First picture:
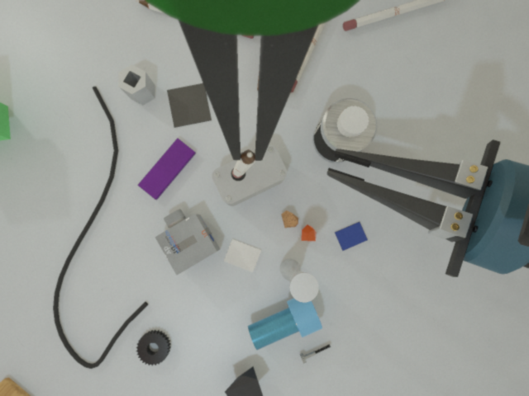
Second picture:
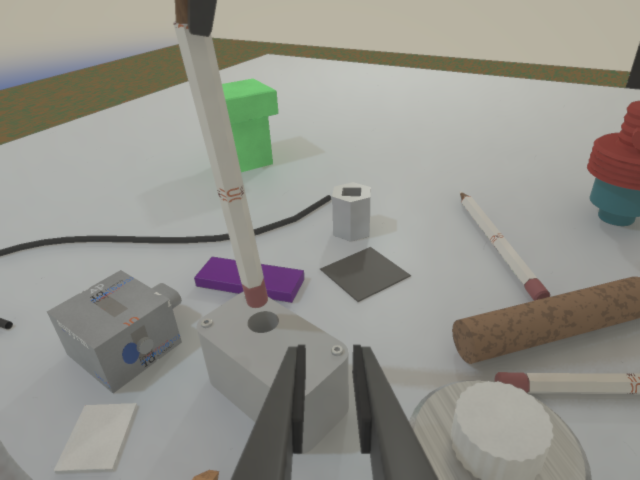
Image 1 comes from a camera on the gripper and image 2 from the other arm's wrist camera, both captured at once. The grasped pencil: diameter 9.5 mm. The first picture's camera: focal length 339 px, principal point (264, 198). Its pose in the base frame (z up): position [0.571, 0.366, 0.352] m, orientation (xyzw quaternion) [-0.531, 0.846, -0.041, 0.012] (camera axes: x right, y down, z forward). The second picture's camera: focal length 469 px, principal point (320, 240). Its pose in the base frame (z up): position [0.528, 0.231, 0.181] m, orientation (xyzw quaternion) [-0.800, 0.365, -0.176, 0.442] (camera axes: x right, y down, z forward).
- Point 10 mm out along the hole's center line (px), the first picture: (237, 172)
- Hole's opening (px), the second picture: (263, 321)
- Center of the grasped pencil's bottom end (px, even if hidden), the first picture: (237, 172)
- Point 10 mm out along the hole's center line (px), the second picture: (260, 304)
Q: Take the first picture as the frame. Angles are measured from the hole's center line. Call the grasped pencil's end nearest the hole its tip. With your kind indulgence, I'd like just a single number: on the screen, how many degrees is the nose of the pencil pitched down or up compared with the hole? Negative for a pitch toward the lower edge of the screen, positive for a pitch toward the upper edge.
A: +5°
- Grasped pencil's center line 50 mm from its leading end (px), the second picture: (235, 210)
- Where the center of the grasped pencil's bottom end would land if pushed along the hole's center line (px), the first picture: (238, 174)
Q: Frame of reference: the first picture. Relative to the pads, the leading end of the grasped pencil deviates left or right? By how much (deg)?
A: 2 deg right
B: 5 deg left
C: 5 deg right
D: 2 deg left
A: B
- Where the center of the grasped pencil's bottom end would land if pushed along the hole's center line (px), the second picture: (260, 322)
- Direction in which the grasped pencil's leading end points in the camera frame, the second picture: [0.07, 0.76, 0.65]
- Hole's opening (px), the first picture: (238, 173)
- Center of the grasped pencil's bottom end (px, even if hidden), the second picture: (257, 301)
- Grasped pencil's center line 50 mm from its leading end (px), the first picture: (240, 167)
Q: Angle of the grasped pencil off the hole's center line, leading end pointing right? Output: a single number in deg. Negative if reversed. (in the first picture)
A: -6
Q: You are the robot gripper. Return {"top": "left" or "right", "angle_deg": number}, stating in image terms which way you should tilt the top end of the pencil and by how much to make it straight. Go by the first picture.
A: {"top": "left", "angle_deg": 6}
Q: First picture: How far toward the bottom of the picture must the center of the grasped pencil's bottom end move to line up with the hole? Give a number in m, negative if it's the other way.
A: -0.001
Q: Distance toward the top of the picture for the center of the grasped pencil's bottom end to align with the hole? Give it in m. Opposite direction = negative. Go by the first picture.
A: +0.001
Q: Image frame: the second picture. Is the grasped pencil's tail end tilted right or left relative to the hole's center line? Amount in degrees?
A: Left, 3 deg
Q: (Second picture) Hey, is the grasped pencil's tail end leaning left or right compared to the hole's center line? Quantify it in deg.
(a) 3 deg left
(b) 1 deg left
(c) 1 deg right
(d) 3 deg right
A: a
